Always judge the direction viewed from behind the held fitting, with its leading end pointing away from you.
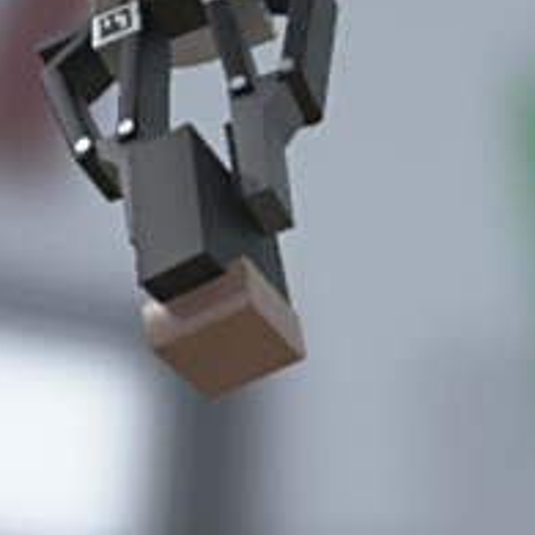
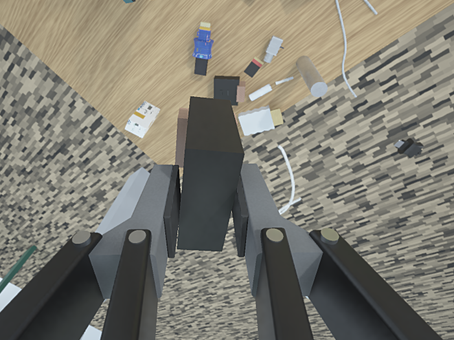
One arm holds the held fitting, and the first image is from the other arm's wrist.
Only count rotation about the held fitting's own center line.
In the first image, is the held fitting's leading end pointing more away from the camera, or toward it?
toward
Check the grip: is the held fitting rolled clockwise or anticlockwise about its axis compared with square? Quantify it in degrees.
clockwise, 7°
